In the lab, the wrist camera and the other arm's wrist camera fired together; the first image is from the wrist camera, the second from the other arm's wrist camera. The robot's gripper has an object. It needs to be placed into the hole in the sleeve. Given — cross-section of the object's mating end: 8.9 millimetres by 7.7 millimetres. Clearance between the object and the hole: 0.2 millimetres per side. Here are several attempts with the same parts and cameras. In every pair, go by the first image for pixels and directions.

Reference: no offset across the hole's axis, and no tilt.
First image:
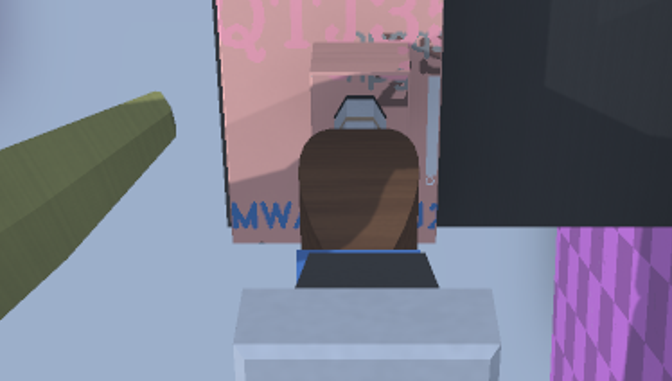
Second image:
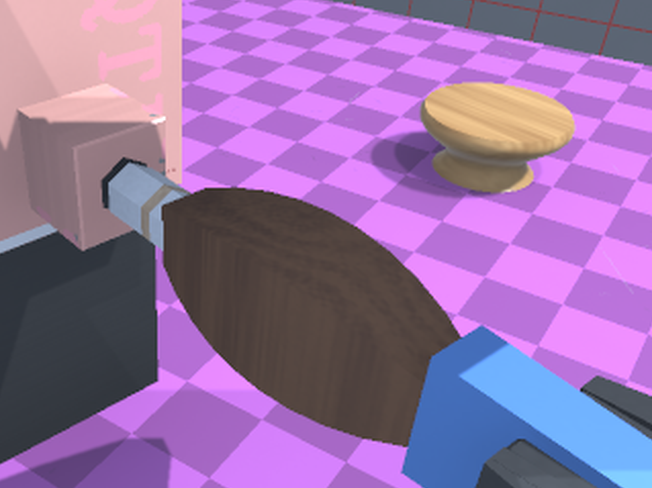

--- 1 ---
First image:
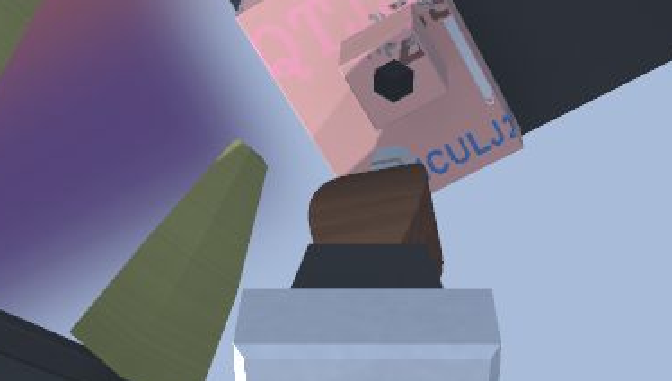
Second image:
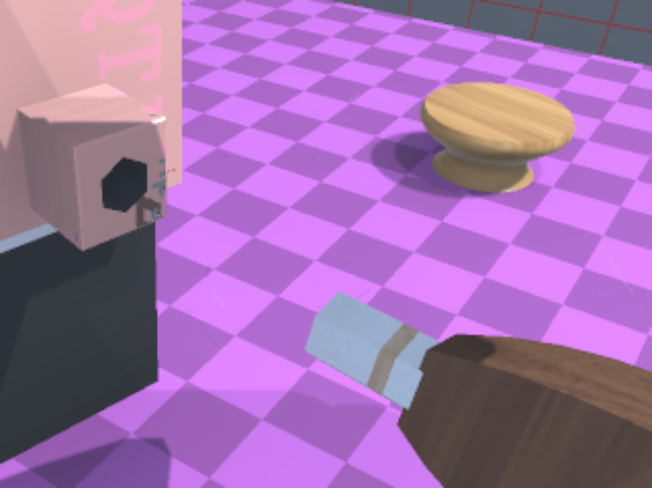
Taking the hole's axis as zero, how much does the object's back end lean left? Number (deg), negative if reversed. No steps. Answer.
4

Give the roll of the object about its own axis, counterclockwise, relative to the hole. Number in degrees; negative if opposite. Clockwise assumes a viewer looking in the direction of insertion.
-17

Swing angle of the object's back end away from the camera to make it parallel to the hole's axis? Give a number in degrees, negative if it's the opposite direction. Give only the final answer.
8

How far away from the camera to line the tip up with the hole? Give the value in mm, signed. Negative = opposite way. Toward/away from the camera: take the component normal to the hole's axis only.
0

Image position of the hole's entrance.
(393, 81)

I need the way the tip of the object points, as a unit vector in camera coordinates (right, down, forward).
[0.09, -0.43, 0.90]
